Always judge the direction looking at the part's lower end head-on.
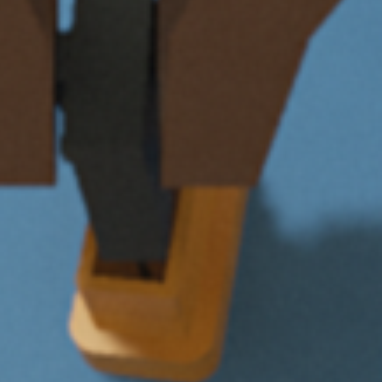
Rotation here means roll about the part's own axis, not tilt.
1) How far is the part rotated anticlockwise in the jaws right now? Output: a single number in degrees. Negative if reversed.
+4
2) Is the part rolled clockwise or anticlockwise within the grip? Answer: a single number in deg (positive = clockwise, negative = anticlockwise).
-4
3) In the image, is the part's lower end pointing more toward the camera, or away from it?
away
